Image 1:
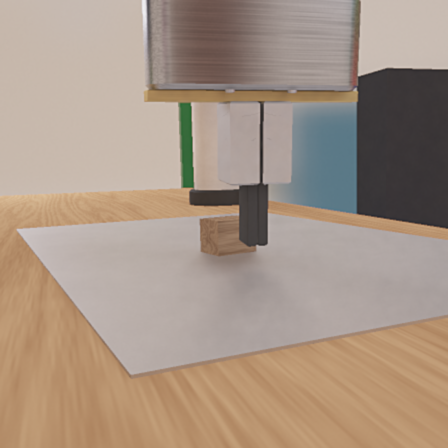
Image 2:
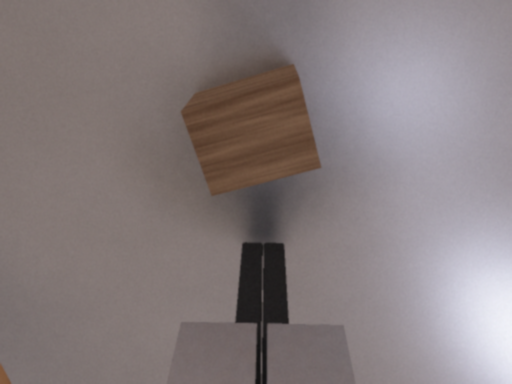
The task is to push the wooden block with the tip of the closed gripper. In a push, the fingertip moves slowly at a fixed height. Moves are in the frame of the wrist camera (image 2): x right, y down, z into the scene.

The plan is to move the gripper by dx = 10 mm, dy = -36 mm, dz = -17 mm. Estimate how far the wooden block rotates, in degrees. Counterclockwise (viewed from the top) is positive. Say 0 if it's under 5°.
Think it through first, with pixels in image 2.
The push goes from [262, 262] to [303, 133].
In image 2, it goes mostly up.
The center of mass is at [254, 127].
The push's line passes right of the center of mass.
Pushing up, right of the center of mass, turns it counterclockwise.
Answer: 41

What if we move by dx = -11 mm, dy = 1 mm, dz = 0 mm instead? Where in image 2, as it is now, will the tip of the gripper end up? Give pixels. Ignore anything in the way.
[225, 265]

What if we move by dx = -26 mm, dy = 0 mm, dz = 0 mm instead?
[176, 262]
